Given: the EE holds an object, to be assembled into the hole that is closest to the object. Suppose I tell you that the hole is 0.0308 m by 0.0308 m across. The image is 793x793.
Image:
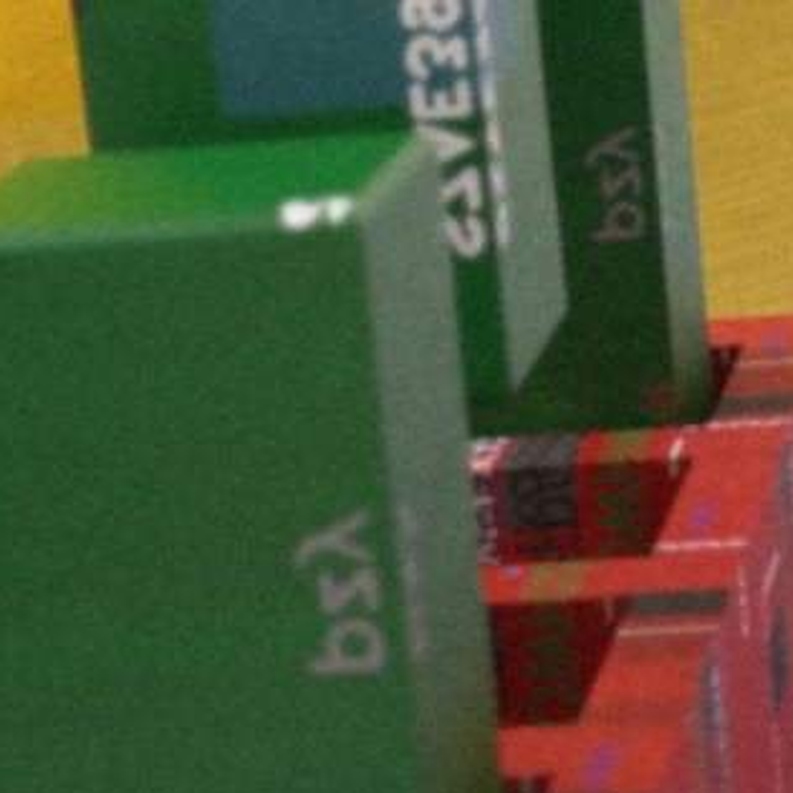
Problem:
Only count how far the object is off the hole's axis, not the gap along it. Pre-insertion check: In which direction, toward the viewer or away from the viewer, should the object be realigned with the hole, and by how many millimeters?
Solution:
Toward the viewer, 1.6 mm
